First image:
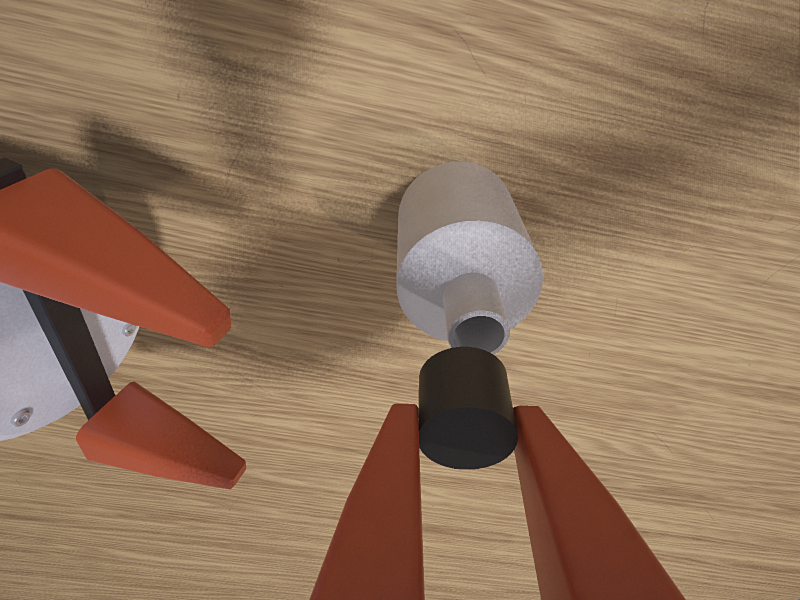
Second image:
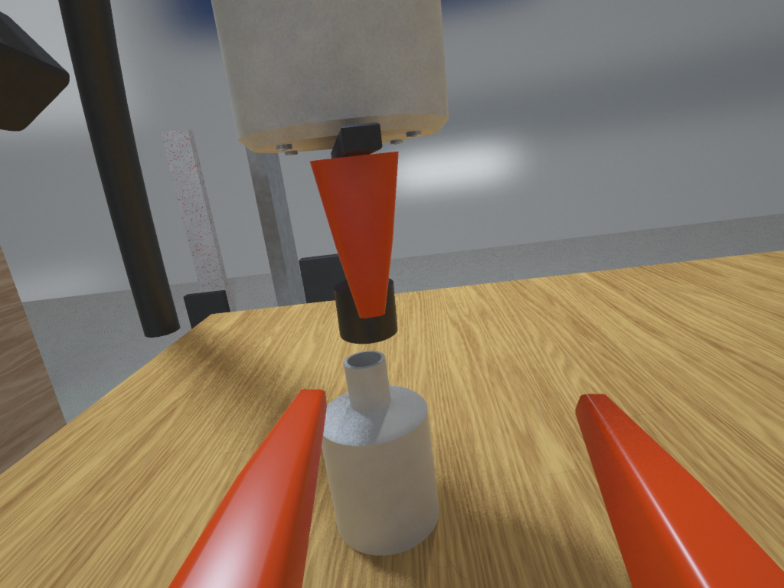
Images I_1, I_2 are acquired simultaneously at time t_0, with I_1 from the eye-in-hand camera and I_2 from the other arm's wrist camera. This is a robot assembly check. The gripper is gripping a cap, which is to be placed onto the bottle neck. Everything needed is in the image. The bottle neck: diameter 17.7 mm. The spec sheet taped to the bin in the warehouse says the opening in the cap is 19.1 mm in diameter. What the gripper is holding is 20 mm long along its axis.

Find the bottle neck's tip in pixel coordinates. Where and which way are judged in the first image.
x=478, y=336
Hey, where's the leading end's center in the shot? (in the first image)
x=462, y=378
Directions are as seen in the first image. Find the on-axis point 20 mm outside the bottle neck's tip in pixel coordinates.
x=489, y=387
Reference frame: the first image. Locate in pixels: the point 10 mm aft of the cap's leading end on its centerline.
x=464, y=407
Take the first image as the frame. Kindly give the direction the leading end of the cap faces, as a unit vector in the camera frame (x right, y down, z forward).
[0.05, -0.60, 0.80]
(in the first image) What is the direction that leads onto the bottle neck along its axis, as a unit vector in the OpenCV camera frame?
[0.01, -0.57, 0.82]
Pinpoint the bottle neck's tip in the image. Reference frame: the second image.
x=364, y=359
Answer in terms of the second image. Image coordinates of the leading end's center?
x=369, y=332
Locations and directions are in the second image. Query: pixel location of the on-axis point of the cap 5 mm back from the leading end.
x=367, y=320
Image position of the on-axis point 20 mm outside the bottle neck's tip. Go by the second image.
x=357, y=313
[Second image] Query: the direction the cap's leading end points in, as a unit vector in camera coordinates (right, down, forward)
[0.09, 0.95, 0.31]
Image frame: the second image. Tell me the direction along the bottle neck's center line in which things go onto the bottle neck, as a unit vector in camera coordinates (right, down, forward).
[0.12, 0.95, 0.27]
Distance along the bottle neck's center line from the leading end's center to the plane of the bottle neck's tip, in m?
0.0135 m
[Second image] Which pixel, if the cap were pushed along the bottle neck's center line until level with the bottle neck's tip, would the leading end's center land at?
x=373, y=363
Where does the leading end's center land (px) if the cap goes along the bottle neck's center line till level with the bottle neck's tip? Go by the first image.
x=457, y=344
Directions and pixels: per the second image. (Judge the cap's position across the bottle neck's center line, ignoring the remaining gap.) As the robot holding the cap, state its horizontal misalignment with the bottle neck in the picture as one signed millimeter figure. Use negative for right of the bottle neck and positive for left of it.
-3.5 mm
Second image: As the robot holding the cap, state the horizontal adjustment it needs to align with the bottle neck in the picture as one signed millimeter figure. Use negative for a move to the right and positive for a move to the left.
+3.5 mm
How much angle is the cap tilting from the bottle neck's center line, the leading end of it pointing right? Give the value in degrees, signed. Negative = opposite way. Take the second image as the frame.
-2
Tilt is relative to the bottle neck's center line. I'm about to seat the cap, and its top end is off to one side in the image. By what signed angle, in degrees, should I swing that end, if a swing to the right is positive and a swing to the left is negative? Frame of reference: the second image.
-2°
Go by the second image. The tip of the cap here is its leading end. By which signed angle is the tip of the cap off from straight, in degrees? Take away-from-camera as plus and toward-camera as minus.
+2°
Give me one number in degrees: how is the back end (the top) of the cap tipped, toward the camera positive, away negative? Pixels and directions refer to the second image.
+2°
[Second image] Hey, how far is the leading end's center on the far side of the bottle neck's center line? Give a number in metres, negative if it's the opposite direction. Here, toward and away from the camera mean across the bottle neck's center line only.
-0.0055
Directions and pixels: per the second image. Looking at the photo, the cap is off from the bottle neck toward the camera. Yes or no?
Yes
